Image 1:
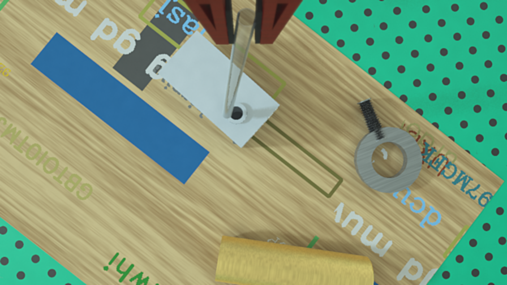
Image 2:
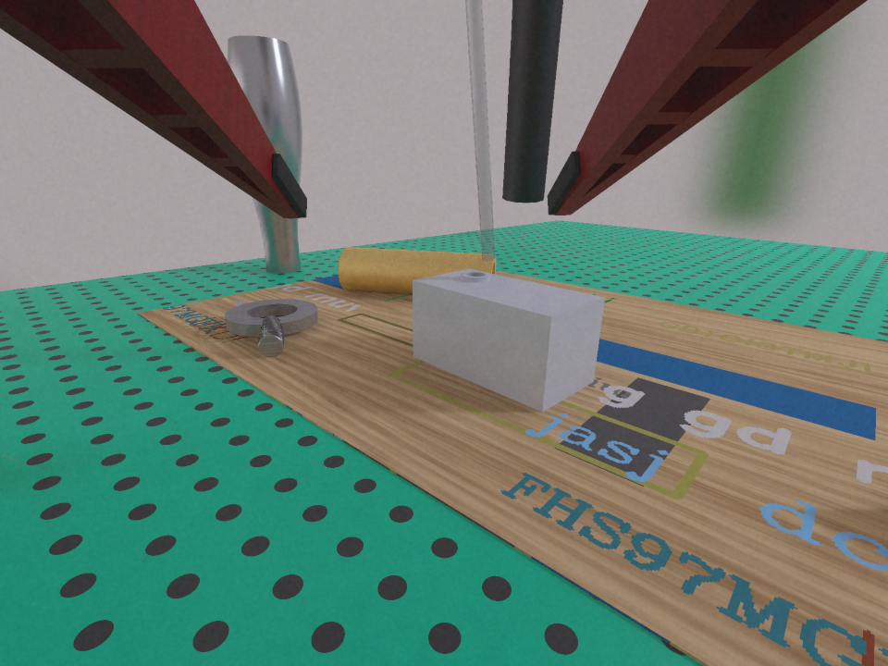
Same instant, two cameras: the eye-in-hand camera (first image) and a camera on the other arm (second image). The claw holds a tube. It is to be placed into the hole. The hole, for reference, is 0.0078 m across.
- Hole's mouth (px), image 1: (236, 113)
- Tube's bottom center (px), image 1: (227, 113)
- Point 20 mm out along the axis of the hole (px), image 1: (234, 109)
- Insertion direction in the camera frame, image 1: [-0.02, 0.02, 1.00]
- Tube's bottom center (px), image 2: (488, 259)
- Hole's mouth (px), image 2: (475, 274)
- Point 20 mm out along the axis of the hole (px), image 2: (477, 222)
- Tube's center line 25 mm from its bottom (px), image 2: (484, 194)
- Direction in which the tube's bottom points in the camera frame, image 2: [0.10, 0.88, 0.47]
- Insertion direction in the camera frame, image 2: [-0.01, 0.94, 0.35]
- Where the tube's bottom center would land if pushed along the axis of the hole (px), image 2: (487, 274)
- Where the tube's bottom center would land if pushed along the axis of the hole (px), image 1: (227, 114)
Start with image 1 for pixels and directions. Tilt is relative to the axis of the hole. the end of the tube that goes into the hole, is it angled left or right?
left
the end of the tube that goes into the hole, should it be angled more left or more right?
right
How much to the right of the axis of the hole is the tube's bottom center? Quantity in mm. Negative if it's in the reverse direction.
-4.8
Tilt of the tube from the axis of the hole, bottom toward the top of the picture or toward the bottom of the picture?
Down
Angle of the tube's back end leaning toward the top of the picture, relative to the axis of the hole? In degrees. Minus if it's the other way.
8
